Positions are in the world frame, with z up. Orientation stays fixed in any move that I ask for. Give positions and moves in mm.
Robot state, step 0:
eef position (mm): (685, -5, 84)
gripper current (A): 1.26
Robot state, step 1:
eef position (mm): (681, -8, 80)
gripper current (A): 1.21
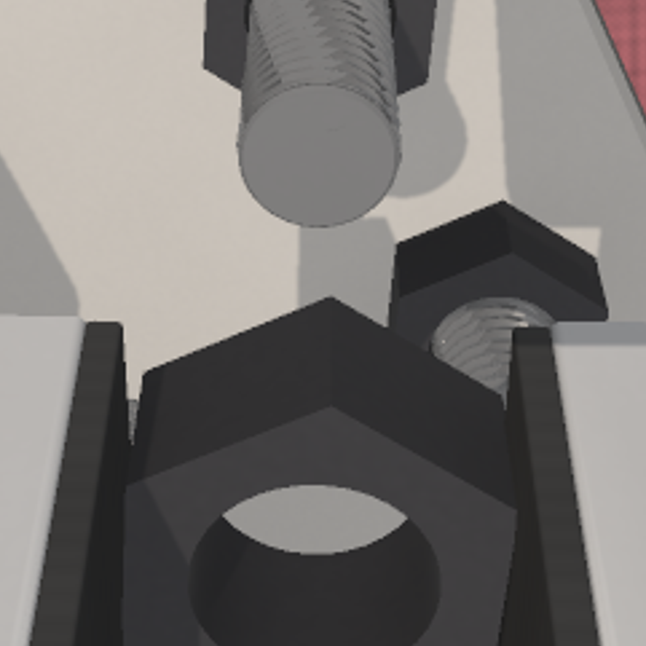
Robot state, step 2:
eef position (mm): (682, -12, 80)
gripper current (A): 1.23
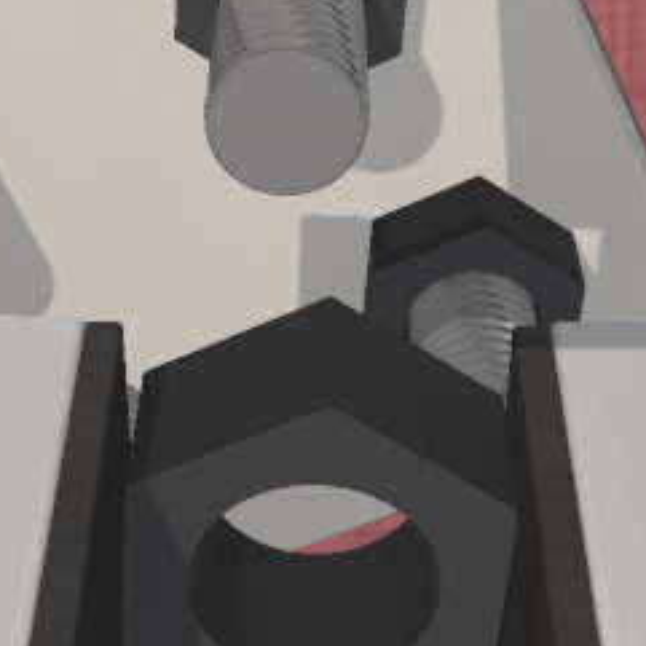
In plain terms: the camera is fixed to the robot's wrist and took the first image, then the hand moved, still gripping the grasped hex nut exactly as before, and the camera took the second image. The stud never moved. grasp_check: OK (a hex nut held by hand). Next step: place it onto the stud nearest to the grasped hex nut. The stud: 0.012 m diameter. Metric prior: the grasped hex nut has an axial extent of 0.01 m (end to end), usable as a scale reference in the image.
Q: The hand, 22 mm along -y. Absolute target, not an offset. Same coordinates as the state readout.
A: (682, -34, 80)
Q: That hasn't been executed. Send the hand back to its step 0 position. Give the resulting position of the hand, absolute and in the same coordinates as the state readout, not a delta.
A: (685, -5, 84)
